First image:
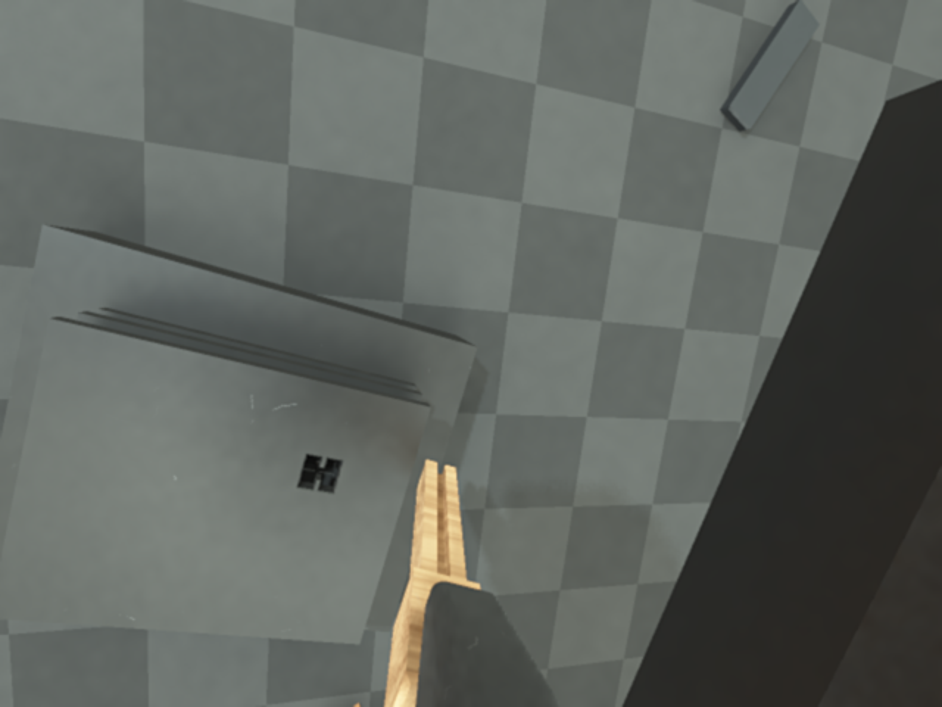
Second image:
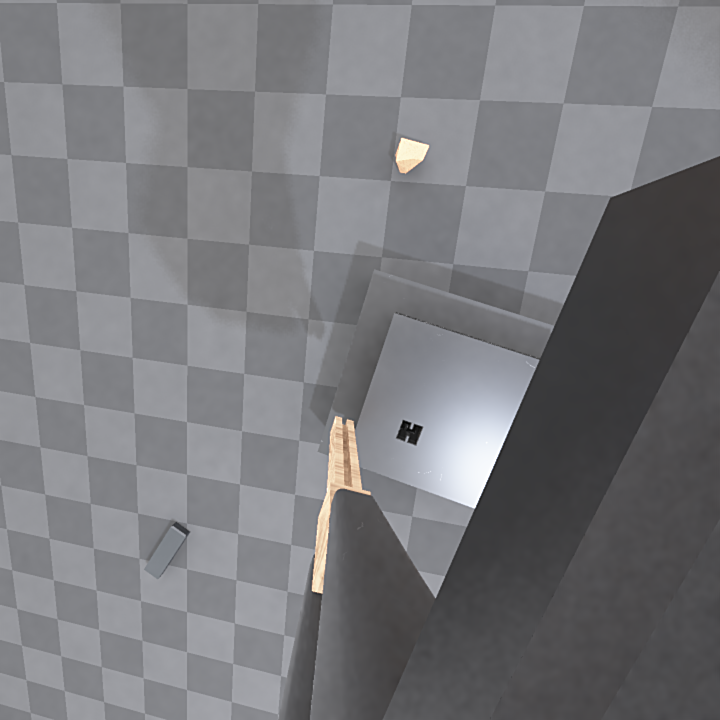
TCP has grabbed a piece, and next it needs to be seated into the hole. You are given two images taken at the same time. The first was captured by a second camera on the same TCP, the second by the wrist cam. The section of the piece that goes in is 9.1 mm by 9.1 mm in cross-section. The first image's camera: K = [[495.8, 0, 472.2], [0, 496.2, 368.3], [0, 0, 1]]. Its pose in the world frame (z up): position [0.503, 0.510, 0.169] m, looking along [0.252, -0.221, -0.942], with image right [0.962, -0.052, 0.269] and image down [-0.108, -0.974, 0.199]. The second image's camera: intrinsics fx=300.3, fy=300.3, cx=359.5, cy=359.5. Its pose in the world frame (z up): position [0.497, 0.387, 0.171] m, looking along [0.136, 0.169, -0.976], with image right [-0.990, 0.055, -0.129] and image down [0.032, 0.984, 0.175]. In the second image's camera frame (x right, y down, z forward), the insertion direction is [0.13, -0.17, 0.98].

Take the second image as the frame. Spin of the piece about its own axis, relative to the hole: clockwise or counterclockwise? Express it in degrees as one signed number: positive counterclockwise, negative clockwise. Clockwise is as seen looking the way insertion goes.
-1
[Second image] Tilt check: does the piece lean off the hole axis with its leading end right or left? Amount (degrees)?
left, 11 deg
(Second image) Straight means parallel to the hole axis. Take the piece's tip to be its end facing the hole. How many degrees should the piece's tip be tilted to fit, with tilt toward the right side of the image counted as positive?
11°
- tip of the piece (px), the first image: (436,476)
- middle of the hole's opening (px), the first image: (320,474)
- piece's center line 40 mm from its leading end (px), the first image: (436,548)
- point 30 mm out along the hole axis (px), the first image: (317,525)
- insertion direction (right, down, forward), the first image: [-0.27, -0.20, 0.94]
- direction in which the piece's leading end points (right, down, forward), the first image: [-0.07, -0.19, 0.98]
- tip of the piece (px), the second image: (341,426)
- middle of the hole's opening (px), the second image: (409,432)
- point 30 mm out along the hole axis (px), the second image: (411,463)
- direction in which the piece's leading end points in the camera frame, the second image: [-0.07, -0.19, 0.98]
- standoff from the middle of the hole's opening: 3.9 mm
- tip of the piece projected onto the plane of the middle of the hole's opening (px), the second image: (343,423)
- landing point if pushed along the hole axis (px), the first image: (434,471)
